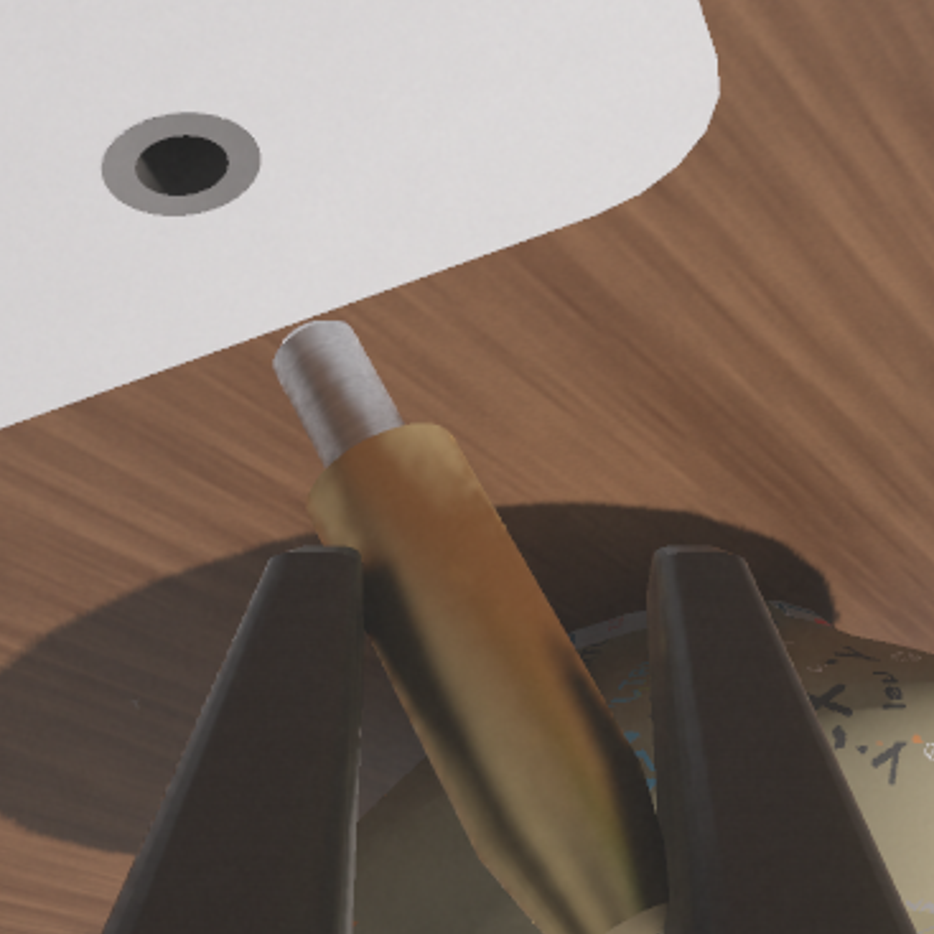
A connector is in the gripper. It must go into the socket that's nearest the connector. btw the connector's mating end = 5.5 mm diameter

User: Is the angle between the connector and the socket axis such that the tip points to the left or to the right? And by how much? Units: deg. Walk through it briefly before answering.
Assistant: Tip at x=308, y=341
30 mm back along its center line: x=530, y=754
If it were straight, that would be at x=385, y=806
The difference has a component of 150.9 px to the right
At about 18.88 px/mm, that's 150.9 / 18.88 = 8.0 mm
Its back end leans asin(8.0 / 30) = 15° that way, so its tip points to the left
Final answer: Left, 15 degrees
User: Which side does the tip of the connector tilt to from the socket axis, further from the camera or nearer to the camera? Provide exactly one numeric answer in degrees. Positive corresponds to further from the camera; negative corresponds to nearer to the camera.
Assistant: +1
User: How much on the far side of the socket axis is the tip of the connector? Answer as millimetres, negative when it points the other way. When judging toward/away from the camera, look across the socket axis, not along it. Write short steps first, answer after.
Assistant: Tip at x=308, y=341, socket at x=182, y=165
Gap along the axis ≈ 15.4 mm
Pushed straight in, it lands at x=278, y=157
Its miss has a component of 4.8 px further from the camera
Scale that way ≈ 9.59 px/mm
Offset = 4.8 / 9.59 = 0.5 mm
Final answer: +0.5
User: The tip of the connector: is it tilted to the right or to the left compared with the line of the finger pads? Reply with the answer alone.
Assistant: Left
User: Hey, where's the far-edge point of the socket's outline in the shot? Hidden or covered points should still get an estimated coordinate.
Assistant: x=187, y=194
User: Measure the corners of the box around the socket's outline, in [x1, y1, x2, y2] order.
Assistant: [135, 135, 228, 195]
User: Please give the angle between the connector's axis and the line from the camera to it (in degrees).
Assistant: 57 degrees
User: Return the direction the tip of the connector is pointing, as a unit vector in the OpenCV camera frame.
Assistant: [-0.45, -0.70, 0.56]
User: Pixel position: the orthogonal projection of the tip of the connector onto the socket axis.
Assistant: x=204, y=352
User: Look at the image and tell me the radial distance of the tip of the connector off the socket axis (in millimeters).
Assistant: 6.5 mm
